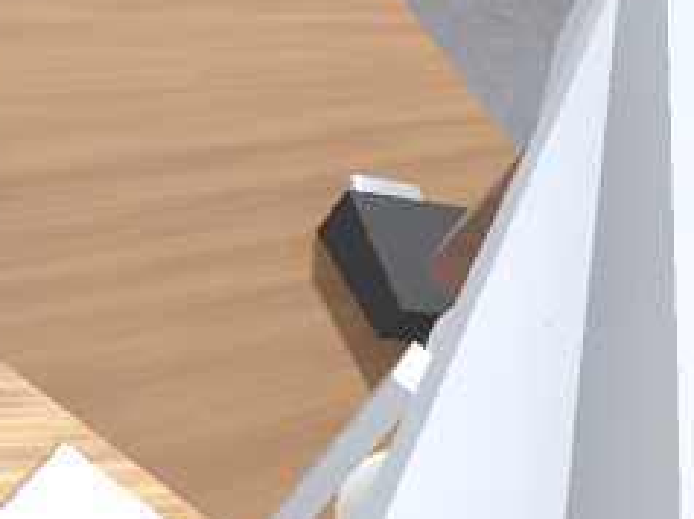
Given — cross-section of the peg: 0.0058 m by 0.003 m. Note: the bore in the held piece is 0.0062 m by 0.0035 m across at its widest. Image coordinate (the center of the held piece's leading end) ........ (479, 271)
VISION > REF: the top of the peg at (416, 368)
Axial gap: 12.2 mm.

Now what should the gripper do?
Swing the held piece's upper end 2.8° left, pivoting on its leading end. Shift the held piece 1.3 mm right. Then slide it straight on.
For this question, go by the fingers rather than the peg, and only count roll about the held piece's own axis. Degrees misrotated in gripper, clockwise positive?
+15.3°
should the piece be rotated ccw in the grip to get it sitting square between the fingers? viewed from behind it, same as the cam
yes
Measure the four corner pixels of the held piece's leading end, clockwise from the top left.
(465, 212), (533, 272), (494, 335), (420, 270)
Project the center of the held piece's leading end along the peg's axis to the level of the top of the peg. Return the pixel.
(404, 359)
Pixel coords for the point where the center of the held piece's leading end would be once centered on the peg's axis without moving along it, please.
(490, 280)
